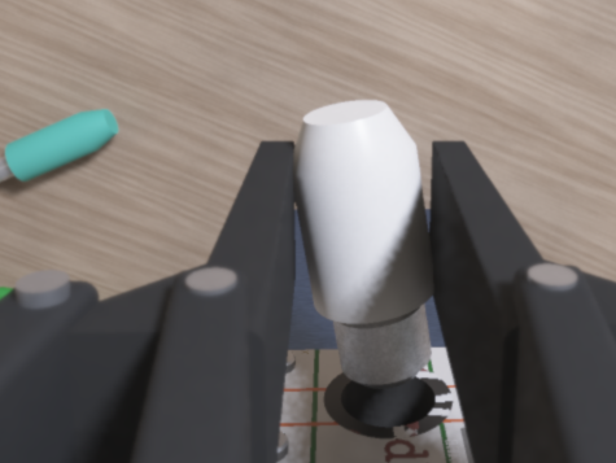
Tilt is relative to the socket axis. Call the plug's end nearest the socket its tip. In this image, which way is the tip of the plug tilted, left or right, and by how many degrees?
Right, 10 degrees
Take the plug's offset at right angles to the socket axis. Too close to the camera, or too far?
Too far.
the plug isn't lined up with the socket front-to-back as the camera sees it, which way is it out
back, away from the camera
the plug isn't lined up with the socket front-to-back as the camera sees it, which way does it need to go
forward, toward the camera
